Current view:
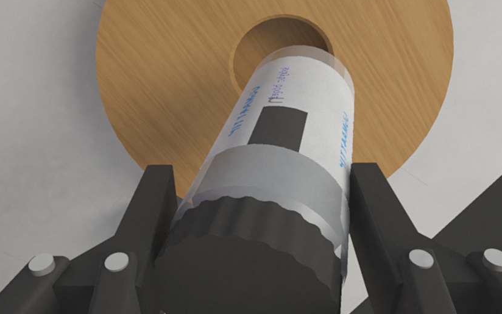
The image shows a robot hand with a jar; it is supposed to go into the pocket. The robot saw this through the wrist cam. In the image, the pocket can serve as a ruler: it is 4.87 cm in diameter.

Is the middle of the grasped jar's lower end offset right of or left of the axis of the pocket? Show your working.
Leading end at (301, 93), pocket at (281, 67)
Gap along the axis ≈ 29.9 mm
Pushed straight in, it lands at (294, 68)
Its miss has a component of 12.2 px right
Scale that way ≈ 2.02 px/mm
Offset = 12.2 / 2.02 = 6.0 mm
Answer: Right
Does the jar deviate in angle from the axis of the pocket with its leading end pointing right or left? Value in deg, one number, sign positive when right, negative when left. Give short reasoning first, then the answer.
Leading end at (301, 93)
50 mm back along its center line: (283, 157)
If it were straight, that would be at (318, 157)
The difference has a component of 34.4 px left
At about 2.99 px/mm, that's 34.4 / 2.99 = 11.5 mm
Its back end leans asin(11.5 / 50) = 13° that way, so its leading end points right
Answer: +13
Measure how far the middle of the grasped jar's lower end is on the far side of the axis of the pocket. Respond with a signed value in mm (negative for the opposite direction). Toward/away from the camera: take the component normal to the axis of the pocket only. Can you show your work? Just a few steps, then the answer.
Leading end at (301, 93), pocket at (281, 67)
Gap along the axis ≈ 29.9 mm
Pushed straight in, it lands at (294, 68)
Its miss has a component of 4.0 px away from the camera
Scale that way ≈ 1.87 px/mm
Offset = 4.0 / 1.87 = 2.1 mm
Answer: +2.1
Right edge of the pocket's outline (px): (329, 54)
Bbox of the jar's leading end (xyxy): [255, 48, 349, 134]
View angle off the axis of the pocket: 22°
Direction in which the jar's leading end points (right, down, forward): [0.23, -0.51, 0.83]
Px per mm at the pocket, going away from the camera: 1.9
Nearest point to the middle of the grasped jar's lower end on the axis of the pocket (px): (286, 92)
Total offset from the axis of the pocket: 6.4 mm
